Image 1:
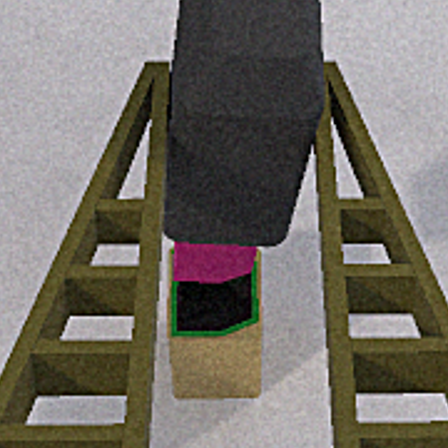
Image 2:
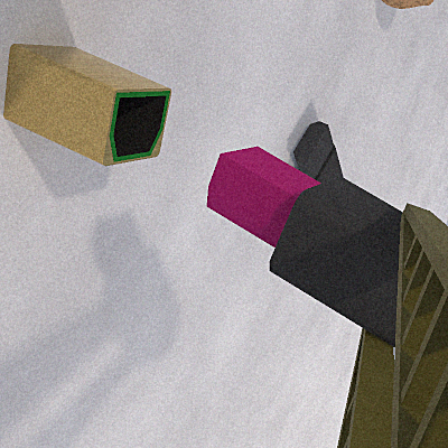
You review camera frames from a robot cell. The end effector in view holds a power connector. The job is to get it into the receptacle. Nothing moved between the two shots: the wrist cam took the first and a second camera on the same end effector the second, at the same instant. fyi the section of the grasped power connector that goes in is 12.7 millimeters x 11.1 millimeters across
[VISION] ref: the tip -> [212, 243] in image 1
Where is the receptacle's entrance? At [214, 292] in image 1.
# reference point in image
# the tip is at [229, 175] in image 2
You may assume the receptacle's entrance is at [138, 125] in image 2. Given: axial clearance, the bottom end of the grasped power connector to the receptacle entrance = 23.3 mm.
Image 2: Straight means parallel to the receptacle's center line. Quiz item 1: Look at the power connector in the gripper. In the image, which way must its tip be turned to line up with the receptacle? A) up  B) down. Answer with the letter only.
B

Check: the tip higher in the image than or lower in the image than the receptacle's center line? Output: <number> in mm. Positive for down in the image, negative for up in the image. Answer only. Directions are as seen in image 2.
1.5

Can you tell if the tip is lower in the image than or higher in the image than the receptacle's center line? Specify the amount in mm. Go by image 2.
Lower, 1.5 mm

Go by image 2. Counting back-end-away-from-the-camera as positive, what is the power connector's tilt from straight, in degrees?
2.5 degrees

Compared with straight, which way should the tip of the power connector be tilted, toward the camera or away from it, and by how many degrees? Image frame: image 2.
Away from the camera, 2.5°

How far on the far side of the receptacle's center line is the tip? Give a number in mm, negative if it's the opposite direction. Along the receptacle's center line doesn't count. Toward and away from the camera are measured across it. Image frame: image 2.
-3.8
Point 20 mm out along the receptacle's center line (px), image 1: [212, 230]
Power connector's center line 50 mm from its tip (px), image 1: [254, 28]
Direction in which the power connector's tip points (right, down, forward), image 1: [-0.14, 0.56, 0.82]
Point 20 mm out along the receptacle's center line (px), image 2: [225, 165]
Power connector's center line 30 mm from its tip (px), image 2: [368, 258]
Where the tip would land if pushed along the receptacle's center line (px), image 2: [124, 128]
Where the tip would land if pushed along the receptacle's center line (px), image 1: [215, 315]
